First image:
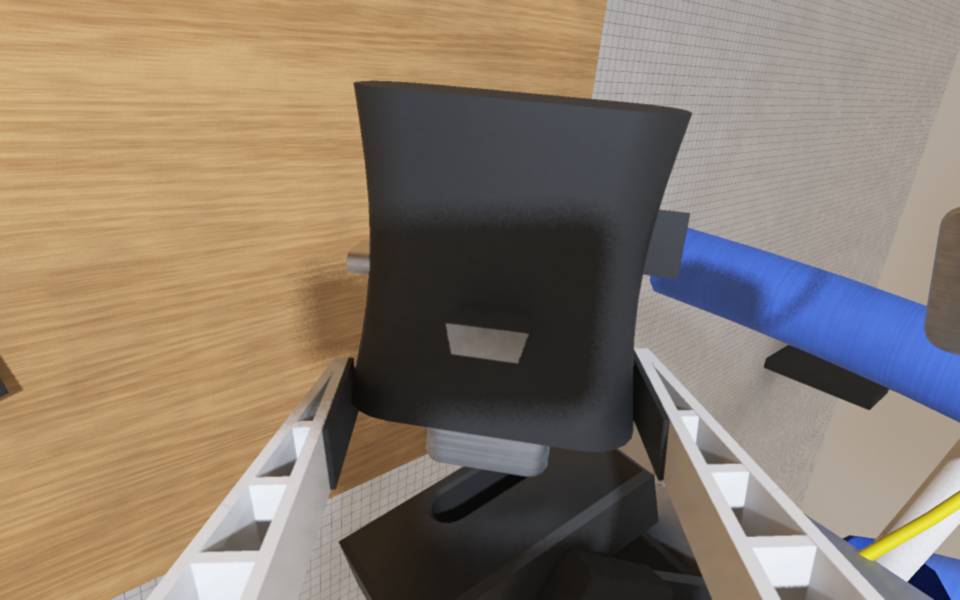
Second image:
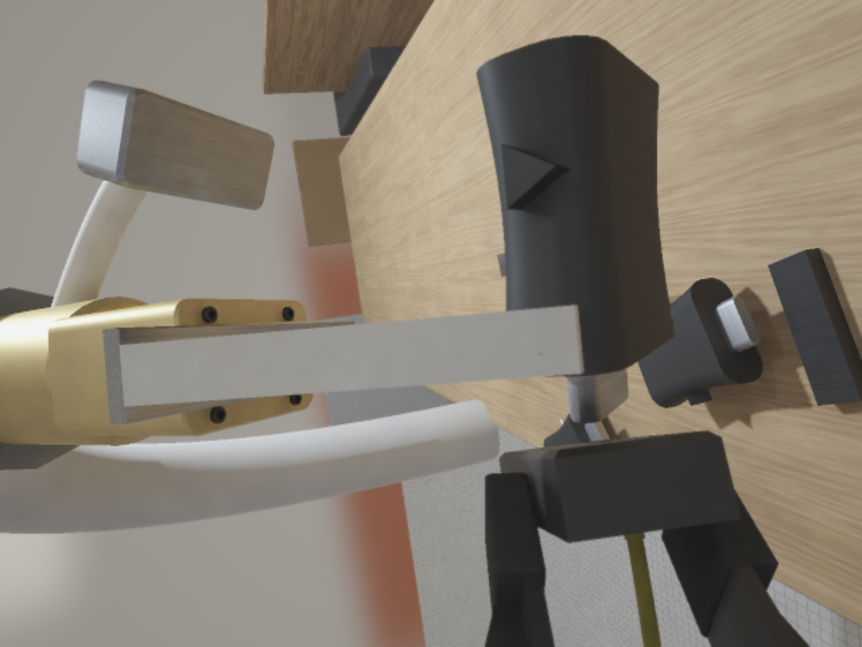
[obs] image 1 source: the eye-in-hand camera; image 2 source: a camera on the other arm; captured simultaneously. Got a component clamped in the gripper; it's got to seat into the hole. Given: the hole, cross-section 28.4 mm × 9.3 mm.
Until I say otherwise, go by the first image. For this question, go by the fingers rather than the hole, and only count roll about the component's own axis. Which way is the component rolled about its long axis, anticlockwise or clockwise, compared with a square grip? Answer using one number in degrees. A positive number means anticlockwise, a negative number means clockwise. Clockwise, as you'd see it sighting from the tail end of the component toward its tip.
-10

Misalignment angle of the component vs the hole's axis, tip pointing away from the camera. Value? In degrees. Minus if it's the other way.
-7

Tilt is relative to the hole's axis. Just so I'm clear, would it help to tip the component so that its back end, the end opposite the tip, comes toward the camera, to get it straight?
Yes

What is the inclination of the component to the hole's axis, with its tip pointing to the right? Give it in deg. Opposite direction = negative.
-17

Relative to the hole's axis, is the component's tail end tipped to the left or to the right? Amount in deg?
right, 17 degrees

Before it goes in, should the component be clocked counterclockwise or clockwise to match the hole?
counterclockwise

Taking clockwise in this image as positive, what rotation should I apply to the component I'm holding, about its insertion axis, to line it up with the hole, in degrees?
-41°

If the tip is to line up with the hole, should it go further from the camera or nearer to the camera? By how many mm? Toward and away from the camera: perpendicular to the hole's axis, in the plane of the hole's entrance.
further, 2 mm

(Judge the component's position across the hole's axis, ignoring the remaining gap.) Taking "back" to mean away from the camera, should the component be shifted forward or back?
back
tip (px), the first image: (485, 460)
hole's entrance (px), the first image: (487, 480)
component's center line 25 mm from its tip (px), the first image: (495, 354)
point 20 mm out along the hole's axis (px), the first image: (469, 411)
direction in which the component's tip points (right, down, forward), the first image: [-0.08, 0.93, 0.35]
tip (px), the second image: (600, 408)
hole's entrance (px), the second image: (615, 439)
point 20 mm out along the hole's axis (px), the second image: (599, 356)
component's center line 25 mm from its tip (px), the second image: (592, 303)
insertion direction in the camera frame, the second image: [0.12, 0.97, -0.23]
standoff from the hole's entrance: 8 mm
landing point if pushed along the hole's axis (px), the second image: (607, 440)
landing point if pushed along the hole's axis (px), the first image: (492, 485)
